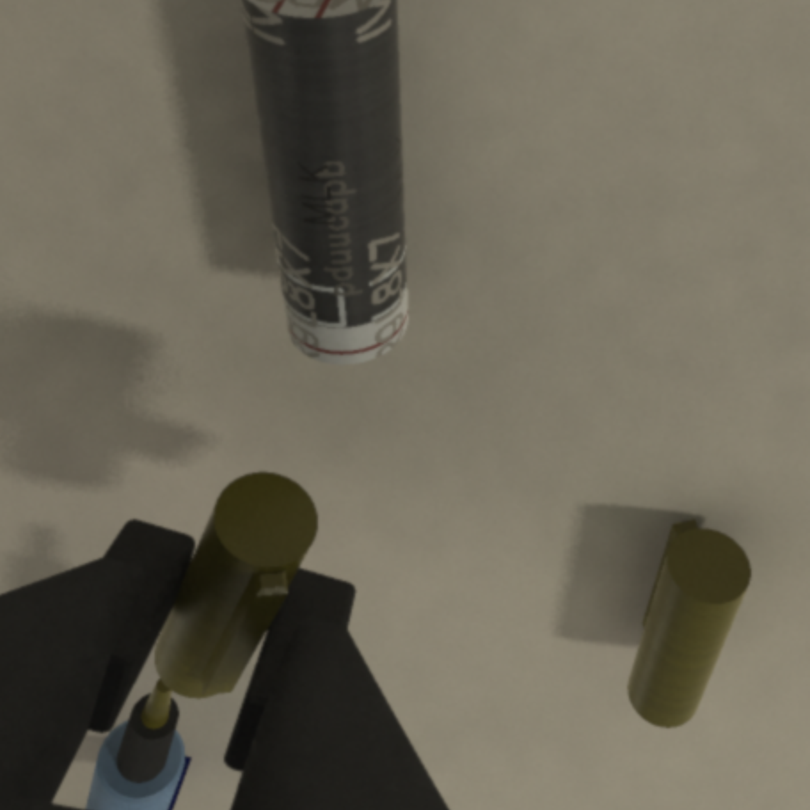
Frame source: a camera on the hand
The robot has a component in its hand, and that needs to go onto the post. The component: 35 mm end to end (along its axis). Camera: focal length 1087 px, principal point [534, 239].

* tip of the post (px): [164, 684]
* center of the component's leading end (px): [199, 655]
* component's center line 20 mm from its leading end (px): [234, 583]
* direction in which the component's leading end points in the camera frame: [-0.40, 0.65, 0.64]
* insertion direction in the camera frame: [-0.35, 0.67, 0.65]
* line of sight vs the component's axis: 24°
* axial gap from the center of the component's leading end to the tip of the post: 16 mm

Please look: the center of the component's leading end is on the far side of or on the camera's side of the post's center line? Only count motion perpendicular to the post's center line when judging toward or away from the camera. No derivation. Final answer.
camera's side

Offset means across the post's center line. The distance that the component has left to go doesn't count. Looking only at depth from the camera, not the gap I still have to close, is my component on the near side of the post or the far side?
It's on the near side.

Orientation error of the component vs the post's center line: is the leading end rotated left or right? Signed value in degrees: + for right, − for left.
-3

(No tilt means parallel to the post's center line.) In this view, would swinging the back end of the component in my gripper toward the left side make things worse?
No
